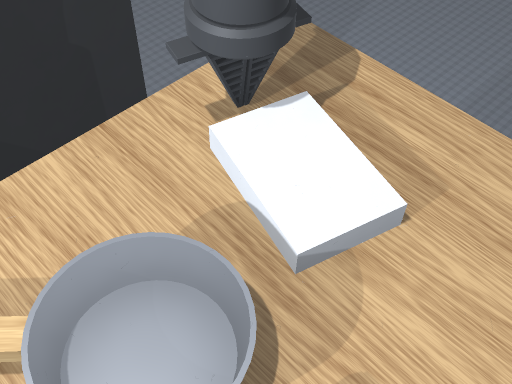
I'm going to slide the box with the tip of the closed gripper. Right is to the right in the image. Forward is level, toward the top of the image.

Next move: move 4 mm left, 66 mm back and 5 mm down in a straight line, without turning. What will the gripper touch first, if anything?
The box
